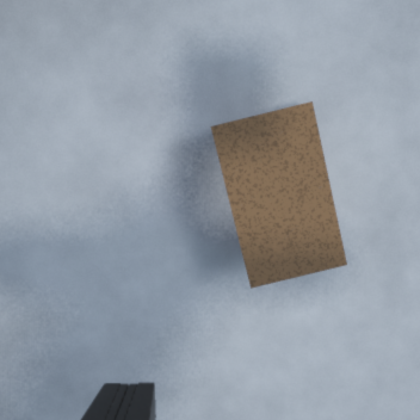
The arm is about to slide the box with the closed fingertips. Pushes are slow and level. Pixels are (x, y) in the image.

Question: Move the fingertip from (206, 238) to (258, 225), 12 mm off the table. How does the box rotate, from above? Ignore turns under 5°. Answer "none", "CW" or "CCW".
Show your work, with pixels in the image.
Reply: In the image, it goes mostly right.
The center of mass is at (273, 191). Projected to the push's height, it's at (269, 187).
The push's line passes below the center of mass.
Pushing right, below the center of mass, turns it counterclockwise.
Answer: CCW
